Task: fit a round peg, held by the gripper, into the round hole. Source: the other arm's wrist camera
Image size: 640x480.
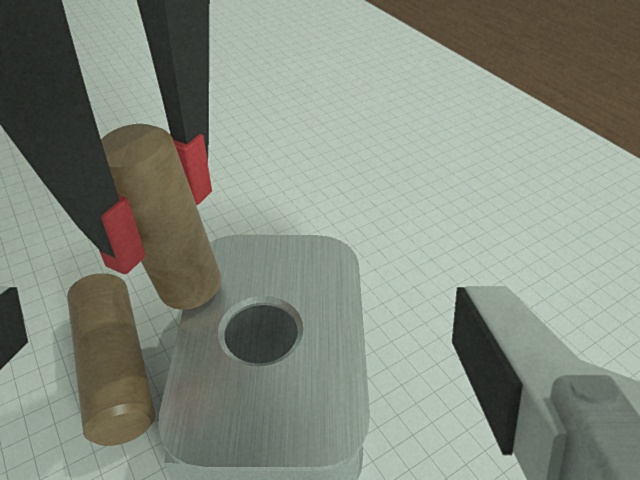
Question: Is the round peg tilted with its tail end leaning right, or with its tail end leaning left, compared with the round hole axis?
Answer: left
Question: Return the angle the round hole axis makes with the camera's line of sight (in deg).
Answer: 36.0
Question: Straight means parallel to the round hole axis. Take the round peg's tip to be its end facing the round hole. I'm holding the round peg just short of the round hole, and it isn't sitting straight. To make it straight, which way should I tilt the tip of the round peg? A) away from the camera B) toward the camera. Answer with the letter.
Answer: B
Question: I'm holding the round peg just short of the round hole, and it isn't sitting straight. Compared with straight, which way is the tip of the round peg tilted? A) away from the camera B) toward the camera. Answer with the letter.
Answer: A
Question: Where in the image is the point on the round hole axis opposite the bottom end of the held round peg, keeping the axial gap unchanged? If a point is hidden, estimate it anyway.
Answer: [260, 327]
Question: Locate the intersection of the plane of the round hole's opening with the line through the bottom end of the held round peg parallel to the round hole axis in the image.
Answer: [191, 288]
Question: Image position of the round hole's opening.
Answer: [260, 329]
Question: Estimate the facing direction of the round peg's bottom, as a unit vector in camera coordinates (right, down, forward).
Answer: [0.08, 0.66, 0.75]
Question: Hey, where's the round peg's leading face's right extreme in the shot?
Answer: [216, 279]
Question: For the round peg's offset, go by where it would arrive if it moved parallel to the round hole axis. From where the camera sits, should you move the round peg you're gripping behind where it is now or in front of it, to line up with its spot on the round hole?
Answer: In front
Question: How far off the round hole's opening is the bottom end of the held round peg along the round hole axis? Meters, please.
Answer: 0.0012 m
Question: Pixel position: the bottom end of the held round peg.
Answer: [191, 286]
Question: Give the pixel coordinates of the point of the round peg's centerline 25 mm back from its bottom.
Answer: [170, 238]
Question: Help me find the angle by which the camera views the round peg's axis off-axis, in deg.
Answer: 40.6
